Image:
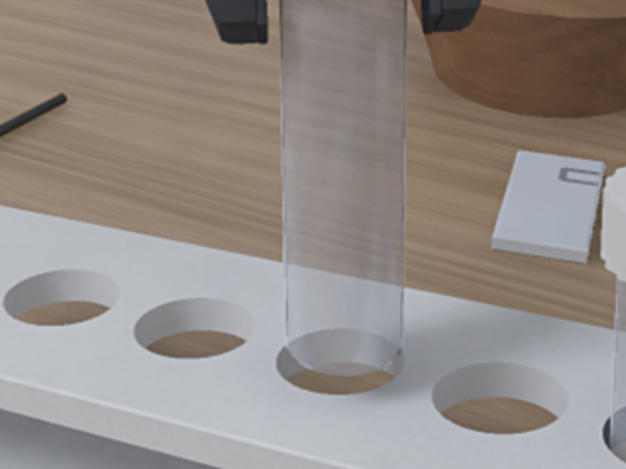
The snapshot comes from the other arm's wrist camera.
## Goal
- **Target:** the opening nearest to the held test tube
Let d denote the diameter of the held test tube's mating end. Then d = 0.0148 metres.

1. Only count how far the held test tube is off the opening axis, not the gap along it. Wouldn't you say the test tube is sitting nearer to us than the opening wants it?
Yes
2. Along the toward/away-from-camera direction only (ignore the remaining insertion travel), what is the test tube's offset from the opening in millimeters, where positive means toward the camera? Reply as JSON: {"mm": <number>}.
{"mm": 5.2}
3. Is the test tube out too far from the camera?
No
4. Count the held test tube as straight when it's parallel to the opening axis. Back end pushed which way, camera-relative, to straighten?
Toward the camera.
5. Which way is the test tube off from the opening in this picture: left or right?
right
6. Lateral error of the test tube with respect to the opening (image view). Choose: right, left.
Right
